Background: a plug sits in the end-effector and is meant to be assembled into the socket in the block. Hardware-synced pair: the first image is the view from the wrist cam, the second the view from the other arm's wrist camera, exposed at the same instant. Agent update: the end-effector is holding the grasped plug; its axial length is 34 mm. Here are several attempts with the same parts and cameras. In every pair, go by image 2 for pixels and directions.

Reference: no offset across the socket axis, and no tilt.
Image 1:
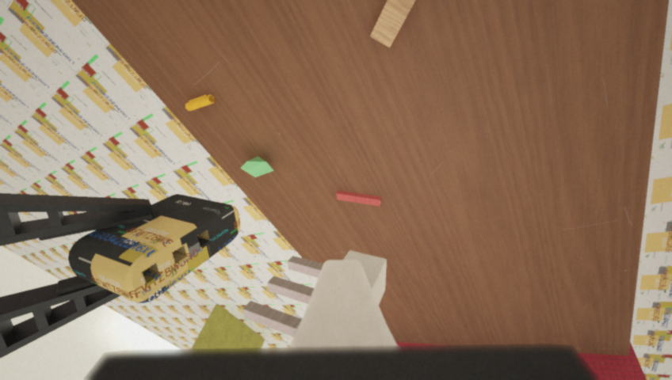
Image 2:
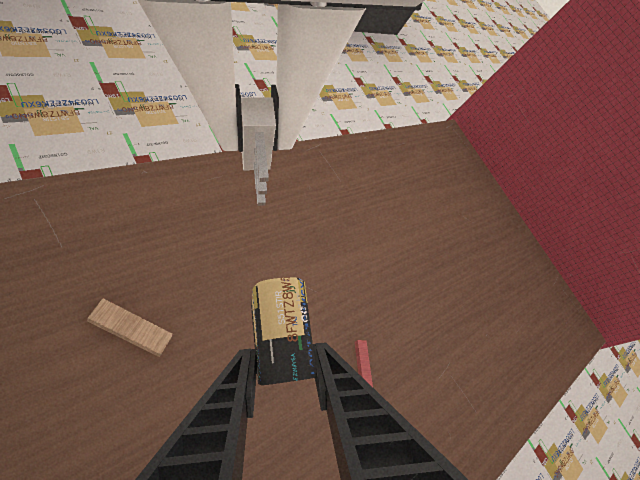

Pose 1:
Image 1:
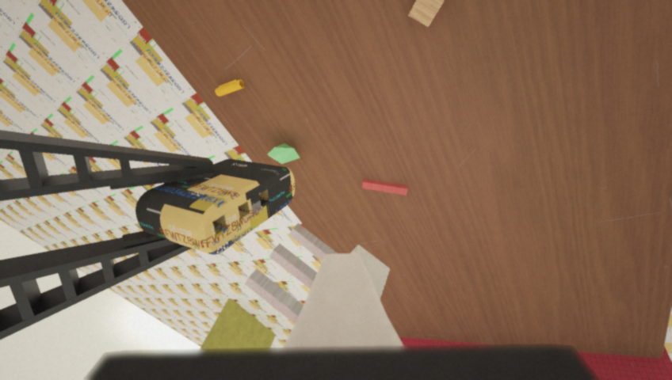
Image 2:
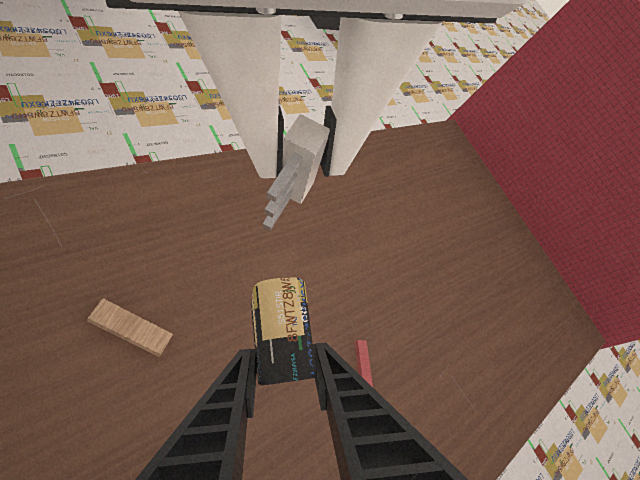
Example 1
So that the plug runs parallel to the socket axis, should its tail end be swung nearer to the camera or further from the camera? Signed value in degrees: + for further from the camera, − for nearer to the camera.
-10
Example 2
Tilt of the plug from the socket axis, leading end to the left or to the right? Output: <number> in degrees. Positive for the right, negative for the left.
-33
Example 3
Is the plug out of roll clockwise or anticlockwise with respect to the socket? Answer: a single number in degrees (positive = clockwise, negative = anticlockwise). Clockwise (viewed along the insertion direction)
0
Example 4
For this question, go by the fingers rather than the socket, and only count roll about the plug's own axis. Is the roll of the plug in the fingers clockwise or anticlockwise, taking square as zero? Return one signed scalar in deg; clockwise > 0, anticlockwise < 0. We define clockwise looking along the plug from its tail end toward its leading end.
-2
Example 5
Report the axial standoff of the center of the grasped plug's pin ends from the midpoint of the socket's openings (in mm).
25.9

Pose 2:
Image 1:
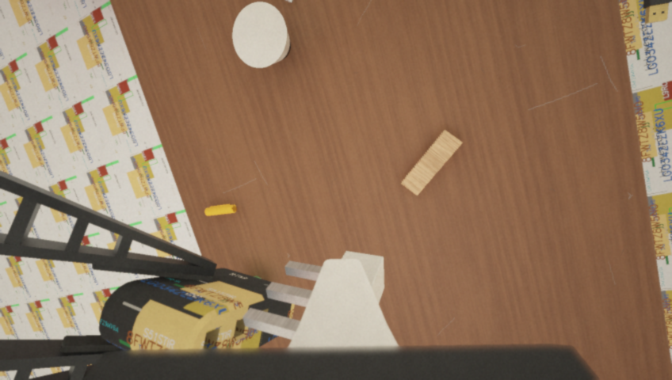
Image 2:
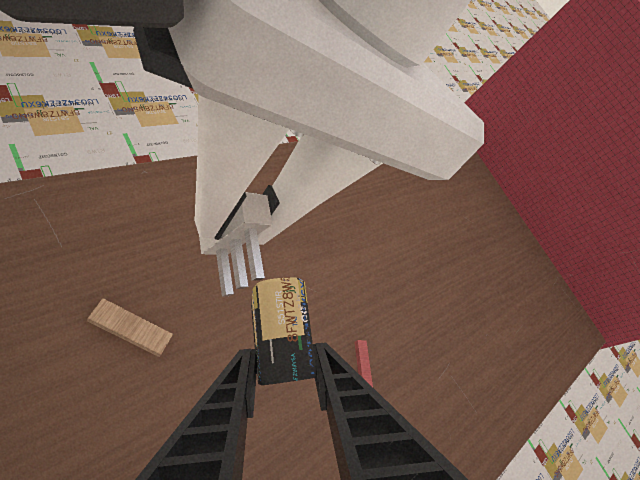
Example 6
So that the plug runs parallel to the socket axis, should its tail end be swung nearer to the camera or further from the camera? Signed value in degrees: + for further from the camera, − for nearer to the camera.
-1
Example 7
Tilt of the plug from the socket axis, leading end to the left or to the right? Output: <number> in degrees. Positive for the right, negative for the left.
+4
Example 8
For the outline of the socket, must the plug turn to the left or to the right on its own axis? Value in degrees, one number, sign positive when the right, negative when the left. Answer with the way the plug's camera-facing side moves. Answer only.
-31
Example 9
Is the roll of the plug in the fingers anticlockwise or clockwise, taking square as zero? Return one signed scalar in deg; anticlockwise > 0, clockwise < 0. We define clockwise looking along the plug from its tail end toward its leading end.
0
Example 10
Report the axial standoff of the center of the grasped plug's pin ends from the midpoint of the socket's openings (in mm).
3.4
